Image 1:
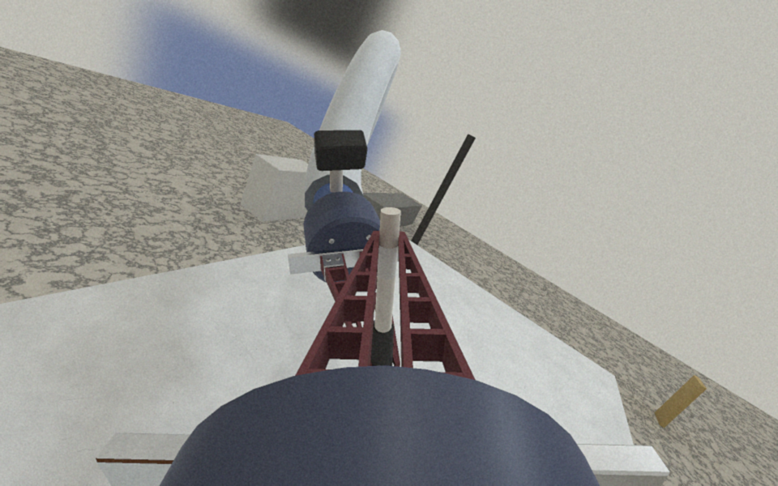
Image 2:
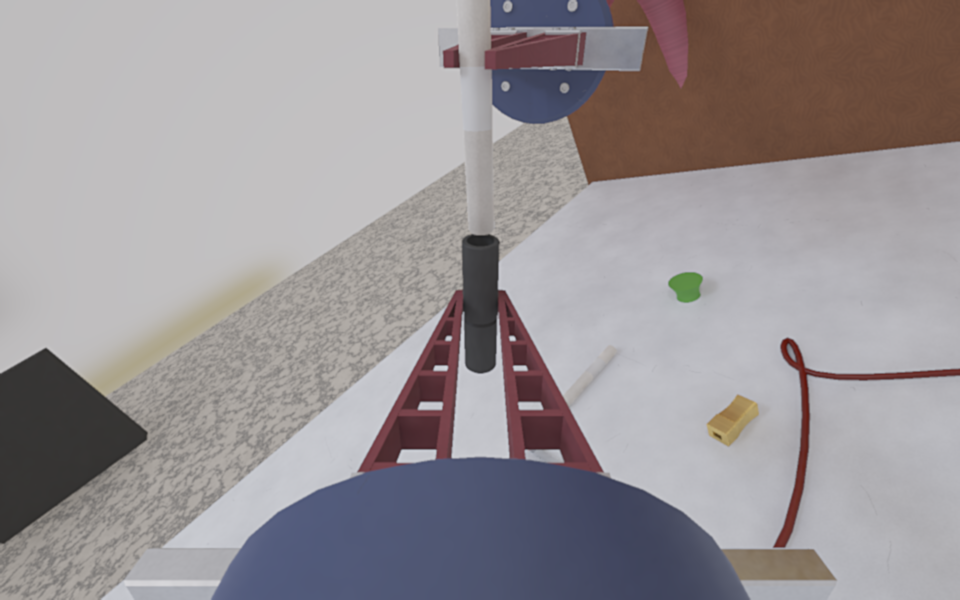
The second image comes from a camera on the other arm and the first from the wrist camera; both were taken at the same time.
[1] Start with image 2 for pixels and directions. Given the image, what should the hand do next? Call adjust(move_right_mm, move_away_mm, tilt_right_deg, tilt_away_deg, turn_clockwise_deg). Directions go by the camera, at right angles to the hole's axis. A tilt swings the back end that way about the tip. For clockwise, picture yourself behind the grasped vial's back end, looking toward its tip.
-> adjust(-0.4, -4.1, 2, -1, 0)
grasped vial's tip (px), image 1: (382,327)
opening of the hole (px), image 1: (381,325)
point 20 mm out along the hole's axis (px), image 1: (382,299)
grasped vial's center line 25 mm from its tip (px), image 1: (385,292)
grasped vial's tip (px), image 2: (481,230)
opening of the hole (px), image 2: (480,240)
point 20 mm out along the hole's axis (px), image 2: (480,189)
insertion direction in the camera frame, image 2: [0.00, 0.84, 0.54]
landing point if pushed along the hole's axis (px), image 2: (481,236)
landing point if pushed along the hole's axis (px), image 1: (382,330)
